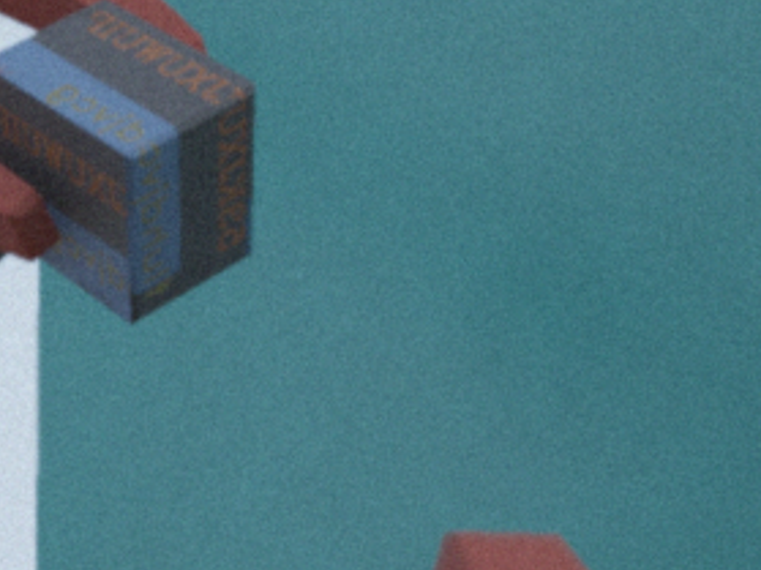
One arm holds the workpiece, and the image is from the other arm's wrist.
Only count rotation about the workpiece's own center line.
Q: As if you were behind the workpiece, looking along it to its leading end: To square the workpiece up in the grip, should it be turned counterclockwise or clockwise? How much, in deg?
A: Clockwise, 18°
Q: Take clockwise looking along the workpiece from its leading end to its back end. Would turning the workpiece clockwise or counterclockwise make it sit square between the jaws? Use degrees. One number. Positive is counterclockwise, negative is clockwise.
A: 18
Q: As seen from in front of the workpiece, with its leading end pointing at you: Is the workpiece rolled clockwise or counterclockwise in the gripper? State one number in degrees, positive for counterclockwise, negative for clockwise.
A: -18
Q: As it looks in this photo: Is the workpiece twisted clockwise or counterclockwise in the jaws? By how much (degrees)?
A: Clockwise, 18°
